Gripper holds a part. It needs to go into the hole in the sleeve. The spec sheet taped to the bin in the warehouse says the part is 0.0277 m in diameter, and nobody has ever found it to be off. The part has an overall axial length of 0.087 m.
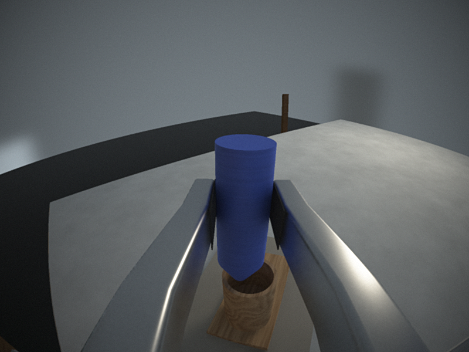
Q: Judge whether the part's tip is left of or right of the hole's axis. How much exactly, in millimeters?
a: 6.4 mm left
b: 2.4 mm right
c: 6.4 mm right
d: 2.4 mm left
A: a

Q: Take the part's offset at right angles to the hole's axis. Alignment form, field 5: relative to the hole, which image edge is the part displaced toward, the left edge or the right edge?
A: Left edge

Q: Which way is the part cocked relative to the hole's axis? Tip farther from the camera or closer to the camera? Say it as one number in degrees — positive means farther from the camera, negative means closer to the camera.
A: -1

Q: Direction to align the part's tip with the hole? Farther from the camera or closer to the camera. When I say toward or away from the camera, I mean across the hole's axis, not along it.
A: Farther

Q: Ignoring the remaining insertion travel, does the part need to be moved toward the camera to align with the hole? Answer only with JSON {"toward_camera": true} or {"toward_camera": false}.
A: {"toward_camera": false}

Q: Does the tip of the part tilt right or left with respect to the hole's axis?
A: Left

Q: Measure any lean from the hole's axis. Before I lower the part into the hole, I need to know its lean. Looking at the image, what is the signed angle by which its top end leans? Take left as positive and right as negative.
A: -2°

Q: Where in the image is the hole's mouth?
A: (249, 275)

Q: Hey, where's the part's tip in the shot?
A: (239, 275)

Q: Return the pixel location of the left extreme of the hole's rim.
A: (225, 274)

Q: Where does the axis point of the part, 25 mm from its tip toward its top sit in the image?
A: (241, 247)

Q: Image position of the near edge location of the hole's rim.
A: (249, 294)

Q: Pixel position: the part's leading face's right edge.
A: (246, 276)

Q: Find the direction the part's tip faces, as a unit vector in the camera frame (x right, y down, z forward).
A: [-0.02, 0.92, 0.40]

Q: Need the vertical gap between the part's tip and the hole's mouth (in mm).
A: 1.2

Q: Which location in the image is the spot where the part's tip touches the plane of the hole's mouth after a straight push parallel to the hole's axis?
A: (239, 277)

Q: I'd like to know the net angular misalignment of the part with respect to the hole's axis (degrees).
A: 2
